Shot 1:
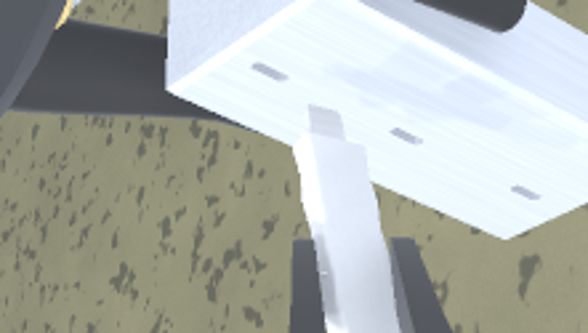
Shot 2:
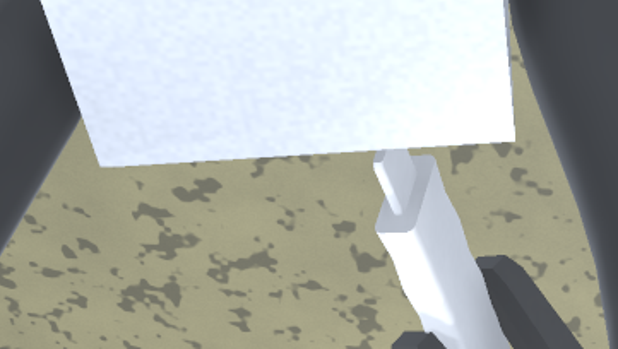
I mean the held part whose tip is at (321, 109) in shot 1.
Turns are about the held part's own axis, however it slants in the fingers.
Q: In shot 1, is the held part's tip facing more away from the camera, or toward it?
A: Away
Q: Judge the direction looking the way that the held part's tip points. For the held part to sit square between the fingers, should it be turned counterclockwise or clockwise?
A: Counterclockwise
